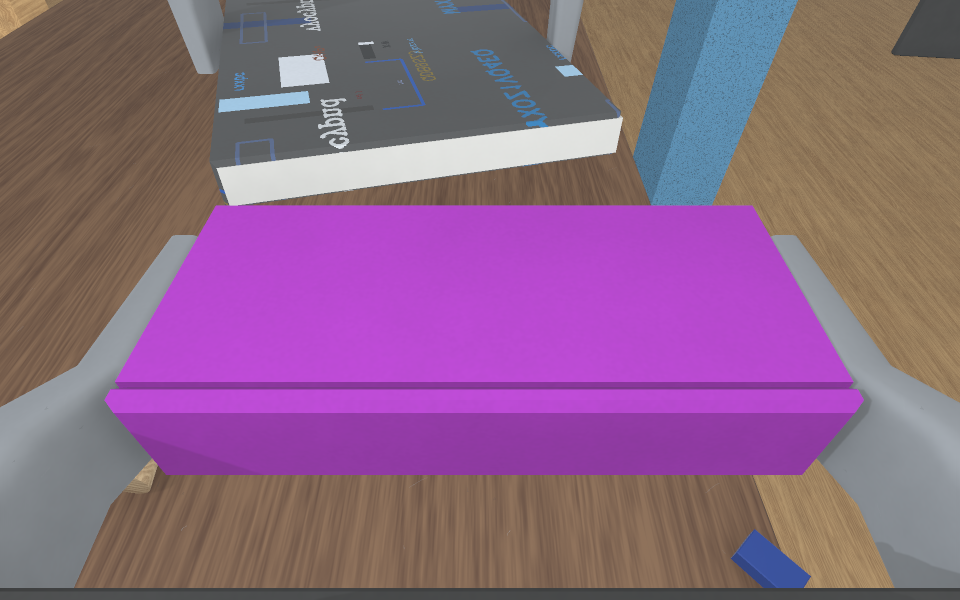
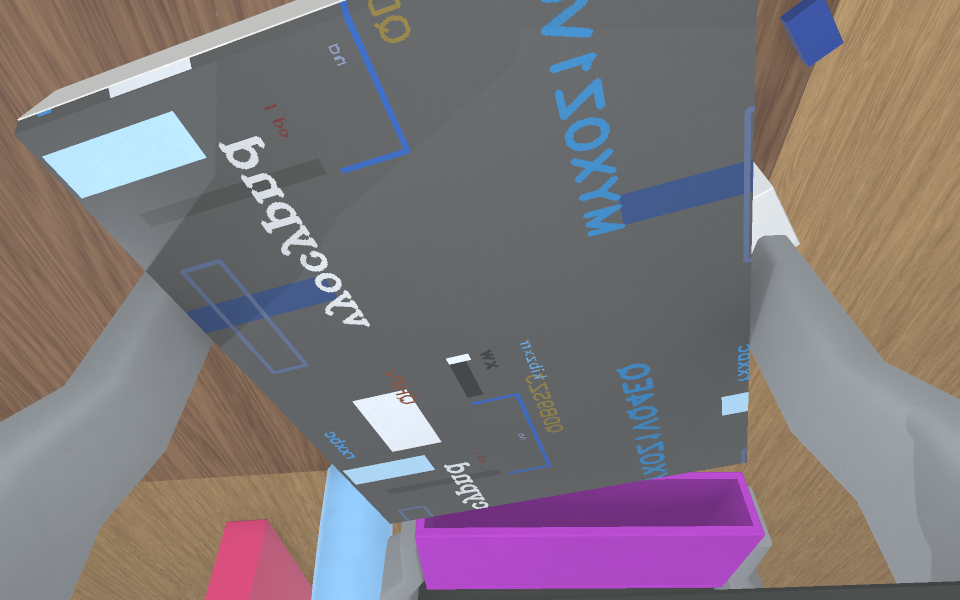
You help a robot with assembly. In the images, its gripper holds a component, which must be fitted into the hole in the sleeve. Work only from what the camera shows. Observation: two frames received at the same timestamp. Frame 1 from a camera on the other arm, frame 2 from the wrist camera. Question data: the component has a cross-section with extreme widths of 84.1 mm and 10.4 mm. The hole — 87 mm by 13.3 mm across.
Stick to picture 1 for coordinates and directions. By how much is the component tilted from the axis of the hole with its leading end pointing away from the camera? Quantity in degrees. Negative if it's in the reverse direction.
-2
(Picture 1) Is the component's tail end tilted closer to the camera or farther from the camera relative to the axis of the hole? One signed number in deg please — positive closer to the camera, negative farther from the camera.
-2
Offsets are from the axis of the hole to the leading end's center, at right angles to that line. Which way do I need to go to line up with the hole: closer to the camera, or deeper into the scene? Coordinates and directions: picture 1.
Deeper into the scene.
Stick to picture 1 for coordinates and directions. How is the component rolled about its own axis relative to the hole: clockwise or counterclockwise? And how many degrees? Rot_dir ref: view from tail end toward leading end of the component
Counterclockwise, 2 deg
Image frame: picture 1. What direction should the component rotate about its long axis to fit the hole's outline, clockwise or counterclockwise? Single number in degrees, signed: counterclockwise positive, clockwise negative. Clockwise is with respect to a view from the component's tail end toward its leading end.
-2
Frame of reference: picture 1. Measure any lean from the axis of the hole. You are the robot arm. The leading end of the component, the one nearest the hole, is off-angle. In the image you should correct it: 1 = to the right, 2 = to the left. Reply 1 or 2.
2
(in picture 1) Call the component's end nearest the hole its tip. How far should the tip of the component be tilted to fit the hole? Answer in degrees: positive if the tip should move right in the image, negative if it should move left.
-17°
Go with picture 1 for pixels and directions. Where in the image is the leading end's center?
(435, 159)
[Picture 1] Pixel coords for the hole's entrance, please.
(484, 244)
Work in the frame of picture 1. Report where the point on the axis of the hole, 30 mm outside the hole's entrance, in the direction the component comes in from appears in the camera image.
(484, 156)
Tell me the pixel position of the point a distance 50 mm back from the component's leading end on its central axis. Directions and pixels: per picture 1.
(392, 66)
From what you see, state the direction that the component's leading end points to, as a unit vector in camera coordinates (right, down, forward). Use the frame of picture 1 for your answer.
[0.29, 0.67, -0.69]
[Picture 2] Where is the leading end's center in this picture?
(556, 476)
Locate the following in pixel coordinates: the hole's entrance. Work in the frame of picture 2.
(585, 502)
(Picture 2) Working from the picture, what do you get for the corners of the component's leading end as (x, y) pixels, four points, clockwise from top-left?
(397, 490), (729, 428), (742, 461), (394, 521)
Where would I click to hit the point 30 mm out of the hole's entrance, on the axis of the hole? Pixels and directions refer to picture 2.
(600, 444)
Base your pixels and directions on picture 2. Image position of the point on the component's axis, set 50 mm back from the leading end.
(496, 344)
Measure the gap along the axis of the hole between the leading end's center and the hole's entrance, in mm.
22.2 mm
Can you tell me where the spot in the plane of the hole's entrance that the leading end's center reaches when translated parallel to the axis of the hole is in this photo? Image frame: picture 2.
(549, 517)
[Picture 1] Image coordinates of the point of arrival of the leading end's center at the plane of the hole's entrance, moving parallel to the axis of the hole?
(427, 226)
